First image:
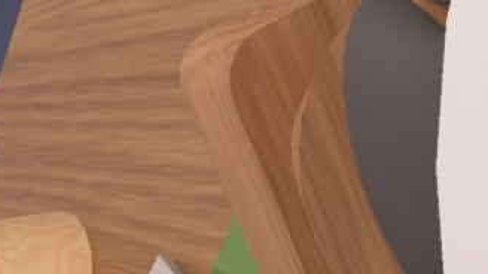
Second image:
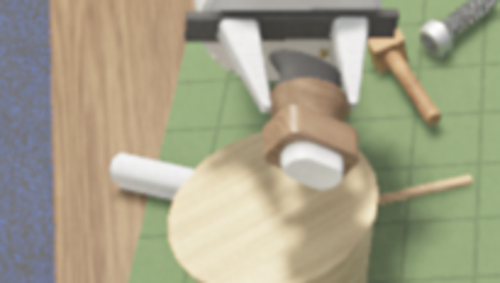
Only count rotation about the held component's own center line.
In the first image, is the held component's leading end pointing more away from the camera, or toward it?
away
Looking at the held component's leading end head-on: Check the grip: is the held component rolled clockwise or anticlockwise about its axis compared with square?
clockwise
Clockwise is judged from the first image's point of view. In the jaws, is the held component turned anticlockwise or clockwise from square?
anticlockwise
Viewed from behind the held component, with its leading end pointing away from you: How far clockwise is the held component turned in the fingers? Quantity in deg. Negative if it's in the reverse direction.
-28
